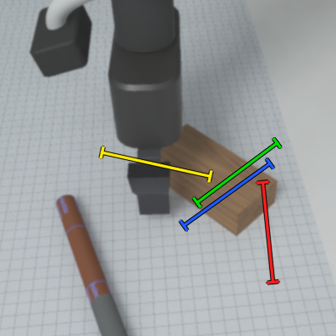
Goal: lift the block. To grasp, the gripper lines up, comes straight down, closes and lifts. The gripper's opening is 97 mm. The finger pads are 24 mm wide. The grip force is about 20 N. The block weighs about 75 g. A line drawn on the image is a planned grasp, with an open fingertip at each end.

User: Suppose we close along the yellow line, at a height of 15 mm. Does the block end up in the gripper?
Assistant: No.
